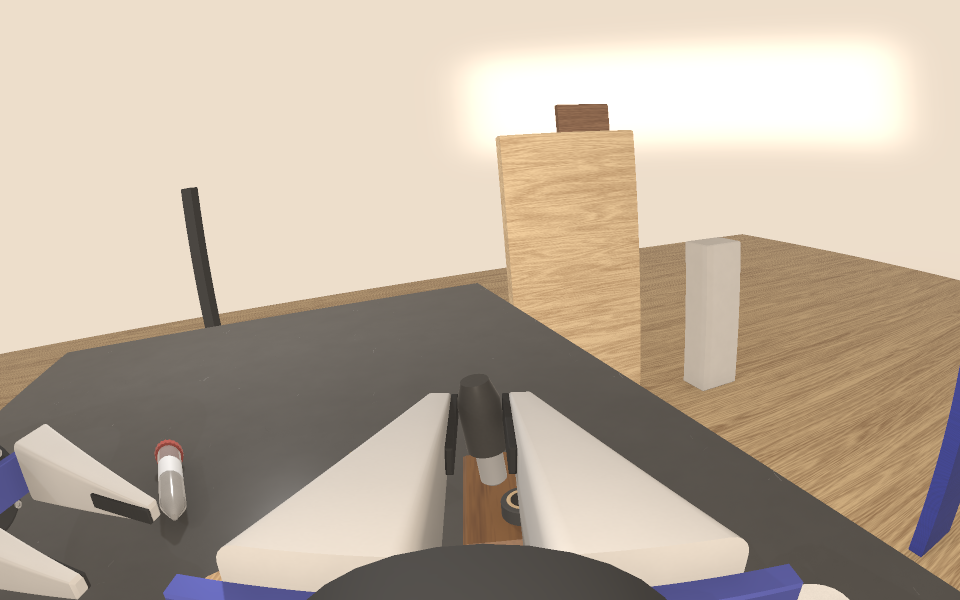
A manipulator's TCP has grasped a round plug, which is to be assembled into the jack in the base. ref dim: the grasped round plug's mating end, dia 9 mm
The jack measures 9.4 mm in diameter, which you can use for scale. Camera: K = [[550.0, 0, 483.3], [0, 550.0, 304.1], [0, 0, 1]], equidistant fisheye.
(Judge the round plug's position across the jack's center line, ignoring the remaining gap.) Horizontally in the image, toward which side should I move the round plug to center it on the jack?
The right.

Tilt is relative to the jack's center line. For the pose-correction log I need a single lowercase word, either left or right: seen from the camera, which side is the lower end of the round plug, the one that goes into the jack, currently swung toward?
right

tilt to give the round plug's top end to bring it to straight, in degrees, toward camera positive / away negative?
-3°
